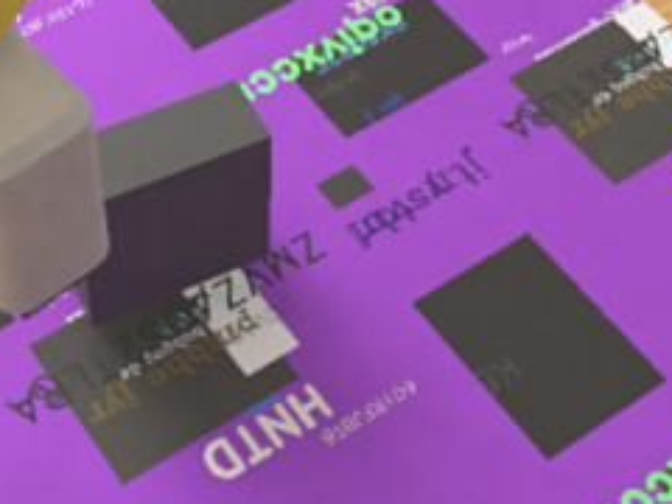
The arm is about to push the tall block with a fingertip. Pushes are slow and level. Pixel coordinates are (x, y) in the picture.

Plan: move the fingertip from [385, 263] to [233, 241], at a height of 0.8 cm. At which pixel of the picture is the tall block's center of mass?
[163, 205]

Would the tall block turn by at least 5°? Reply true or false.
true
